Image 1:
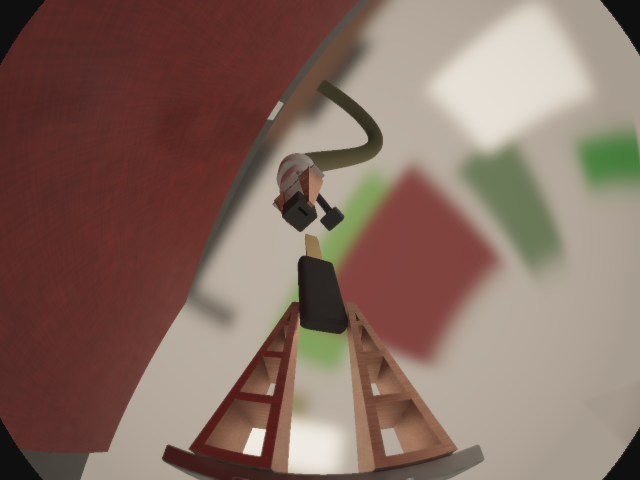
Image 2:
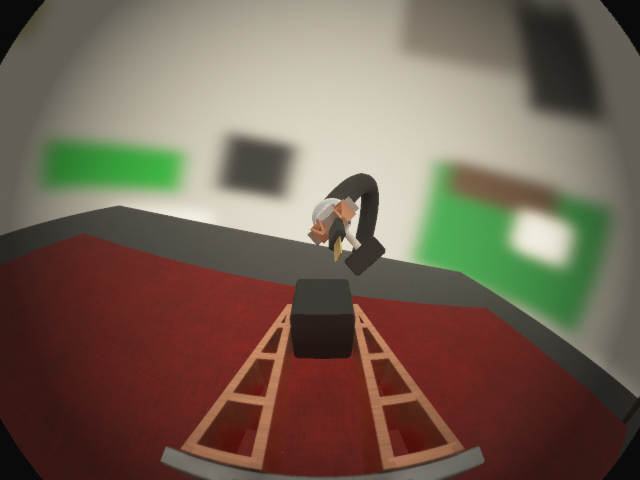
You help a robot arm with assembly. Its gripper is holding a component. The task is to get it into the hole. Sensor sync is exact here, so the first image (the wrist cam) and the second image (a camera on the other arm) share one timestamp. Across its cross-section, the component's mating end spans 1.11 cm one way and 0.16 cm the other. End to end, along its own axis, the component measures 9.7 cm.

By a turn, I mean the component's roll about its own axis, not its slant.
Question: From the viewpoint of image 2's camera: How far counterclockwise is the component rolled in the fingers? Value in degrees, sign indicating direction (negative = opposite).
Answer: +21
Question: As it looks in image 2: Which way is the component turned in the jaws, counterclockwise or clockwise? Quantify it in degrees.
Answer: 21 degrees counterclockwise
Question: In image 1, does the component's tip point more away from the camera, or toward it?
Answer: Away
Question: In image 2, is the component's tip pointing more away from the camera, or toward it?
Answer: Toward
